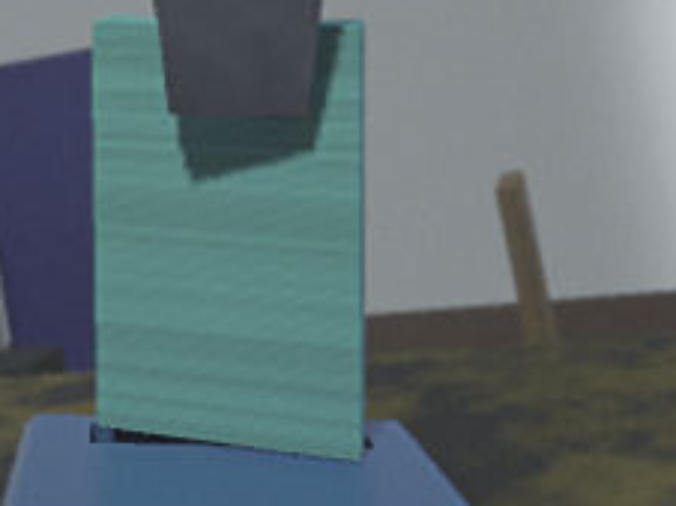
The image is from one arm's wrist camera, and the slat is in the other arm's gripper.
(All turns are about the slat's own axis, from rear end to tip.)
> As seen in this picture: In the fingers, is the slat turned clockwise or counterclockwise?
clockwise

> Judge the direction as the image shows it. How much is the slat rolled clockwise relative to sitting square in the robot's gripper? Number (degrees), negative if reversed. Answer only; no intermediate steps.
16.3

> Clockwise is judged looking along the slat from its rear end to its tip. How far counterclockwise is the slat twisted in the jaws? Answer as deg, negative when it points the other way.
-16.3
